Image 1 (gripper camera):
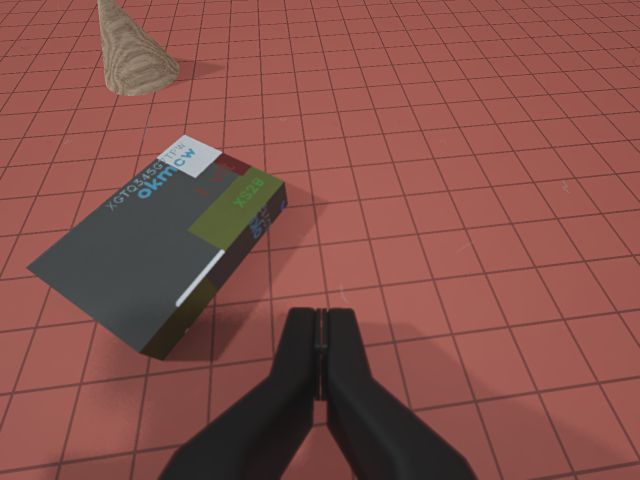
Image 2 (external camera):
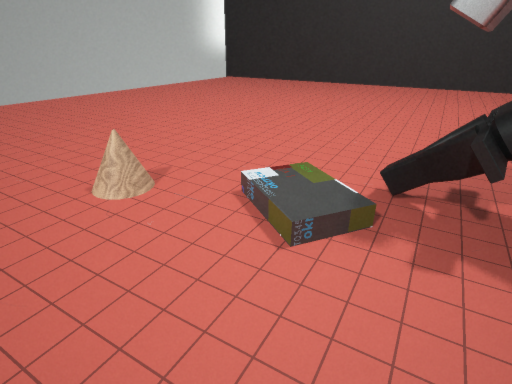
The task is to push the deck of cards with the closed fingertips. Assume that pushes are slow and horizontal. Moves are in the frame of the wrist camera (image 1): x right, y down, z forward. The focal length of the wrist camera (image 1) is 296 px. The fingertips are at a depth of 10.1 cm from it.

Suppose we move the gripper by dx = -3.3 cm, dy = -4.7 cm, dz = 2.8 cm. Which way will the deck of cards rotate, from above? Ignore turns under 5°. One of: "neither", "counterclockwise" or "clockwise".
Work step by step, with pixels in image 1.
The push goes from [321, 333] to [245, 204].
In image 1, it goes mostly up.
The center of mass is at [175, 231]. Projected to the push's height, it's at [171, 227].
The push's line passes right of the center of mass.
Pushing up, right of the center of mass, turns it counterclockwise.
Answer: counterclockwise
